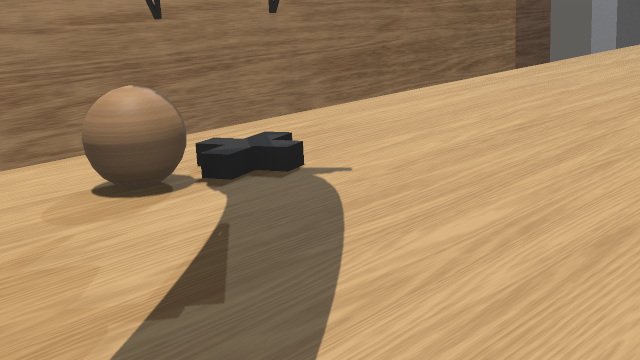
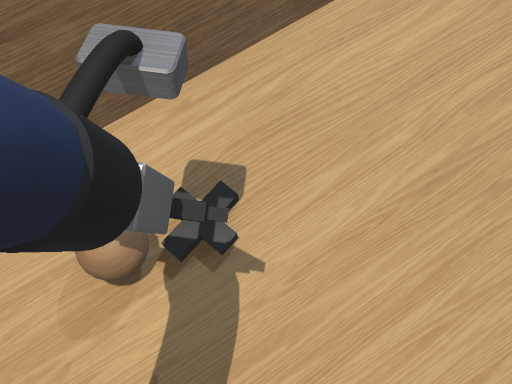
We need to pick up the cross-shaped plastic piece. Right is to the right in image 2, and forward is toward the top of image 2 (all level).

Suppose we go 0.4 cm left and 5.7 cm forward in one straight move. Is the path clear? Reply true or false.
true
